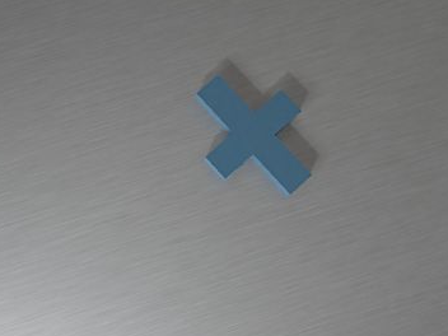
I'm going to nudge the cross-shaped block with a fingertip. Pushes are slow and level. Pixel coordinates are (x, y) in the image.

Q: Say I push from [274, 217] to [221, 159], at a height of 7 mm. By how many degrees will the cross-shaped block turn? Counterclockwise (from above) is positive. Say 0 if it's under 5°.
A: -29
